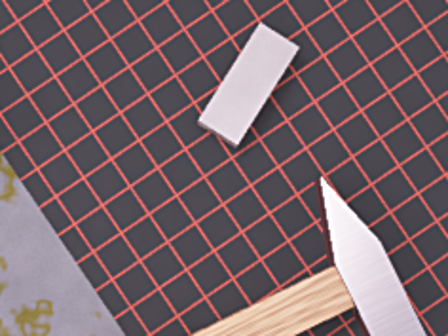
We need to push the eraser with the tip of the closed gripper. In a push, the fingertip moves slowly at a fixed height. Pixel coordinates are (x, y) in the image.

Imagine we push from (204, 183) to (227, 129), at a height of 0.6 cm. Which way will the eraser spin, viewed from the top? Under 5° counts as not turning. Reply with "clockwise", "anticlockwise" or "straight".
straight
